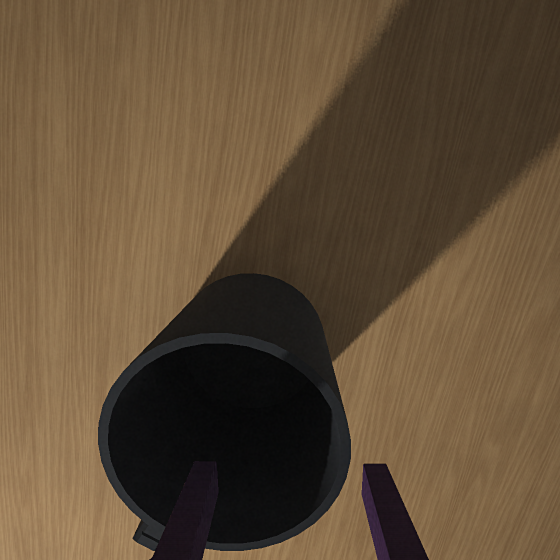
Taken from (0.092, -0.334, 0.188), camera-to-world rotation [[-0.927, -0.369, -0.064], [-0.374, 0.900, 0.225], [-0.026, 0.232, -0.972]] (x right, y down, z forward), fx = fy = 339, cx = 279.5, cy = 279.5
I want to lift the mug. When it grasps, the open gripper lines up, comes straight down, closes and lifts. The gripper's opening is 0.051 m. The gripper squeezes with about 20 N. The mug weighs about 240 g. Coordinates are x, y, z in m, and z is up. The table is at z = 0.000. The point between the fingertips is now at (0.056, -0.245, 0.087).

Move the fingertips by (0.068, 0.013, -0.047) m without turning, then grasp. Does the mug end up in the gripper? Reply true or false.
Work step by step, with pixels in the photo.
Open fingertips: (97, 375) and (201, 375)
Their height above the table: 0.041 m
Way in: clear.
The fingers overlap it by 0.048 m from their tips.
Width at the pads: 0.004 m
Once gripped, the pads press on it about 5° from head-on.
Weight: about 240 g
Center of mass: (237, 384), 0.039 m horizontally from the middle of where it's gripped
The pads can hold that.
Answer: true
